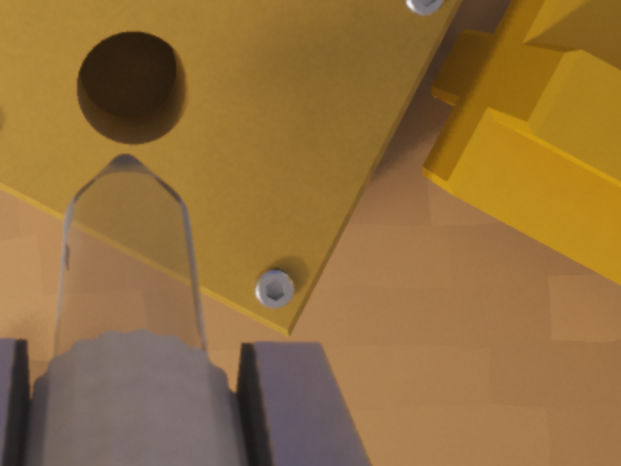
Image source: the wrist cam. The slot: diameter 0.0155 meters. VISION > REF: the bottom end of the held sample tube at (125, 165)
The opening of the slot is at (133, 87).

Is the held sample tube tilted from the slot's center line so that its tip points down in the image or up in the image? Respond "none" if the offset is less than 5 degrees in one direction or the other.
Up
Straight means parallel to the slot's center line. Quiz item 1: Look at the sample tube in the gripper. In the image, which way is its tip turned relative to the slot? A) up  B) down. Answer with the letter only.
A
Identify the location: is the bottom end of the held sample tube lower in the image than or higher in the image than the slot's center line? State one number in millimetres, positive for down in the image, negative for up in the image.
+6.8
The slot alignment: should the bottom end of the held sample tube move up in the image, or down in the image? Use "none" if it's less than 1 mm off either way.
Up
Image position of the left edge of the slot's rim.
(76, 87)
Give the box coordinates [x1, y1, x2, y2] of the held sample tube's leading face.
[110, 153, 139, 178]
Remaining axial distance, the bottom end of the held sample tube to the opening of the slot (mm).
Hard to tell from nearly end-on: roughly 12 to 25 mm. A look from the side would help.
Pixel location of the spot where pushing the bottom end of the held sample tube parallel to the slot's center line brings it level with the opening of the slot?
(121, 138)
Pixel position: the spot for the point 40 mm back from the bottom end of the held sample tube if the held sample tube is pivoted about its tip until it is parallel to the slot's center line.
(139, 285)
